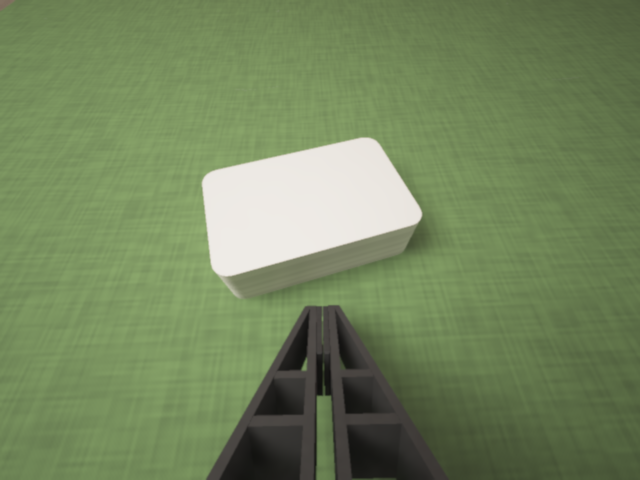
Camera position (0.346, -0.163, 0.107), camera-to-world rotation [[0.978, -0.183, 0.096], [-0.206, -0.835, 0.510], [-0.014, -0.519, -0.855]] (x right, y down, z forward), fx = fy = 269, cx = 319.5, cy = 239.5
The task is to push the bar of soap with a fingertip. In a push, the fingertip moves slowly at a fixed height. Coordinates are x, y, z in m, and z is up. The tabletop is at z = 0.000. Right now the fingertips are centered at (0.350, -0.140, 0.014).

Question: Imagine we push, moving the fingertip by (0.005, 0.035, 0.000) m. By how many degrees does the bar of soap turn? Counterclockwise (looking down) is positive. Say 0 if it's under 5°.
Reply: 0
